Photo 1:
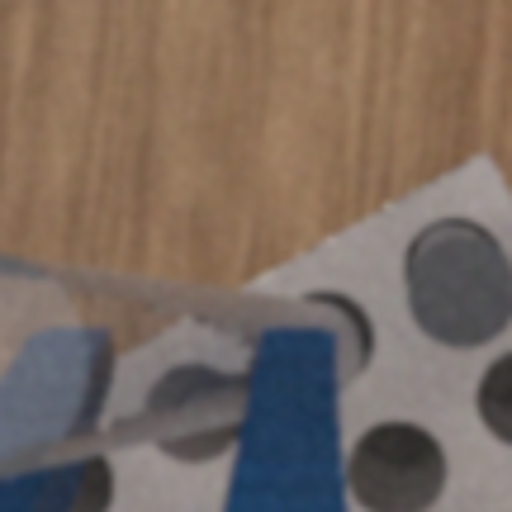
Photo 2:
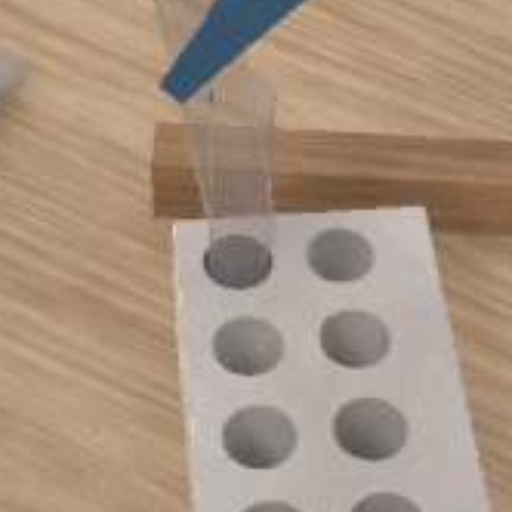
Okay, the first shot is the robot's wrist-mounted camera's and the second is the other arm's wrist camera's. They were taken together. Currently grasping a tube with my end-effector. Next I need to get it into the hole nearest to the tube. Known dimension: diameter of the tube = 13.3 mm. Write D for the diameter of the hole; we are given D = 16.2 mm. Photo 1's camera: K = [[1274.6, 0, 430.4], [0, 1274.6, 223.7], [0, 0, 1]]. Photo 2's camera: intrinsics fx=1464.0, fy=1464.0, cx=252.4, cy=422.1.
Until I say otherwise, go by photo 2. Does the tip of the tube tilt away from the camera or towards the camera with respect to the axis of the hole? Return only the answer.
away

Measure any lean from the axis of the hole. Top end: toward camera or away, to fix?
away

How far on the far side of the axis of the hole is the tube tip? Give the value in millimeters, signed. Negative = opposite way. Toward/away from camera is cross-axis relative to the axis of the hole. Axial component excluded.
2.3

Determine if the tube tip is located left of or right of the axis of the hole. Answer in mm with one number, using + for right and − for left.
-1.7

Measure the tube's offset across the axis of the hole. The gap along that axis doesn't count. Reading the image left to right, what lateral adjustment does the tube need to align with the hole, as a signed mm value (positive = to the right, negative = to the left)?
+1.7 mm
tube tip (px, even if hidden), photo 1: [313, 352]
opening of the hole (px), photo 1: [324, 341]
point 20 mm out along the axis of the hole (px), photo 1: [312, 356]
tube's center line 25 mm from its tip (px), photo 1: [267, 354]
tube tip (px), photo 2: [244, 233]
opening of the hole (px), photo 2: [248, 345]
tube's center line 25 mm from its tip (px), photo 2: [227, 154]
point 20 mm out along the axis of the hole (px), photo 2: [250, 290]
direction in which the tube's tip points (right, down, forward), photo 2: [0.12, 0.48, 0.87]
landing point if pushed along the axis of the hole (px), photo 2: [240, 337]
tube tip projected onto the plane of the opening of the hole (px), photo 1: [333, 325]

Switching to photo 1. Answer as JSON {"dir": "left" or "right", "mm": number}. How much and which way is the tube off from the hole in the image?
{"dir": "right", "mm": 1.5}

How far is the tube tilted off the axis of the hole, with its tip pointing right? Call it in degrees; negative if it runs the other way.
7

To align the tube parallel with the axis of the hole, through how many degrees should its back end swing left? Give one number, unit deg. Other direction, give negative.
-7

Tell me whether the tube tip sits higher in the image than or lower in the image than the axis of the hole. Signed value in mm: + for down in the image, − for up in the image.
-2.4

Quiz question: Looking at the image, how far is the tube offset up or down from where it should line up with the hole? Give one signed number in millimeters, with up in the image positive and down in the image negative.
+2.4 mm
